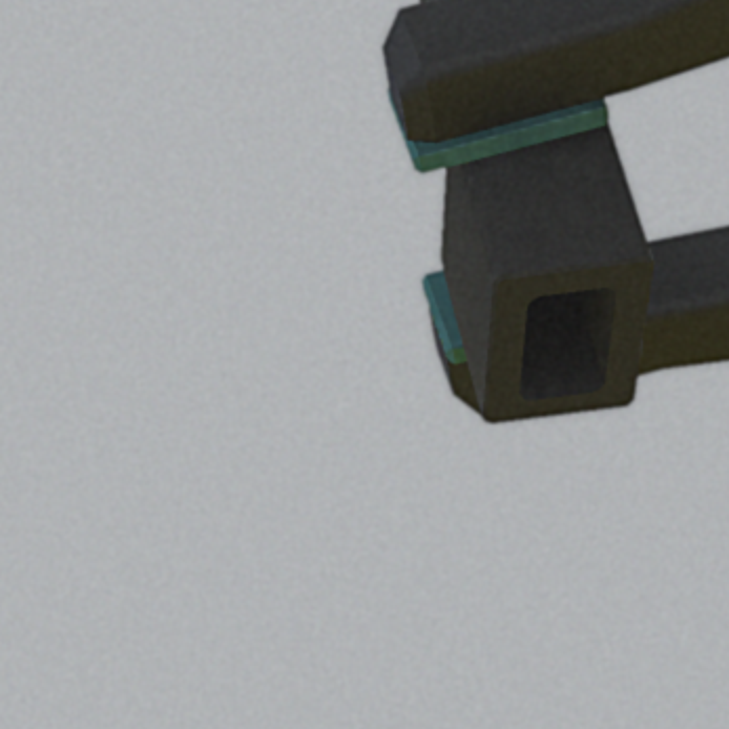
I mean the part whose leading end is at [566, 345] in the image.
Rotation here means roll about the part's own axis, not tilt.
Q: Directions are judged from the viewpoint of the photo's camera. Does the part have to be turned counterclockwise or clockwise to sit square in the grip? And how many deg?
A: 8° counterclockwise

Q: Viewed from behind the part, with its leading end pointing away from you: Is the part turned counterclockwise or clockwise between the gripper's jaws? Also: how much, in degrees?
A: 8° counterclockwise

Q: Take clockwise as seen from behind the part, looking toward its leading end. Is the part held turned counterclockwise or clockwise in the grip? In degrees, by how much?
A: 8° counterclockwise
